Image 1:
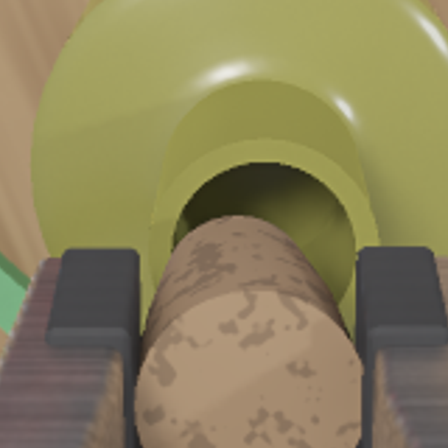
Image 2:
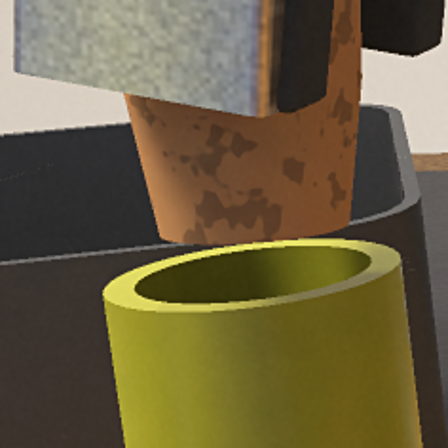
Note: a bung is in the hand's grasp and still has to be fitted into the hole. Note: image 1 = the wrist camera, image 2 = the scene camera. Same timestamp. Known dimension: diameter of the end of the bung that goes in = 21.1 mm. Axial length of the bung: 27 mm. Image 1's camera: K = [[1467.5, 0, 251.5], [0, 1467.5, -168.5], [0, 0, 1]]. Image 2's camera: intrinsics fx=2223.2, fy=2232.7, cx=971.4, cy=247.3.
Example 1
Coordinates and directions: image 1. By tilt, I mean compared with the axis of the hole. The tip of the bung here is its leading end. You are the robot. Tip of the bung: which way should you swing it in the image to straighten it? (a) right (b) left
a
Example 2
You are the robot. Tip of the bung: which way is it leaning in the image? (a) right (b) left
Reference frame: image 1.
b
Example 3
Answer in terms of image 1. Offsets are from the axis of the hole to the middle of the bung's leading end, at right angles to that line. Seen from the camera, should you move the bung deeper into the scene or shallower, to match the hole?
Shallower
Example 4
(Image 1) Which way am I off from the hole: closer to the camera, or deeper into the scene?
Deeper into the scene.
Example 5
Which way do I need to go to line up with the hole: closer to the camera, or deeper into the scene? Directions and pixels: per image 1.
Closer to the camera.
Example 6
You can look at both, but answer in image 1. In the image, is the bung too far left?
Yes
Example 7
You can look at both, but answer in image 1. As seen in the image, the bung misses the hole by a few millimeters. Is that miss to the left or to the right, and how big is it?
To the left, 3.2 mm
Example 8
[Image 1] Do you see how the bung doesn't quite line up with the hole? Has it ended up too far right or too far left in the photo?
It's ended up too far left.
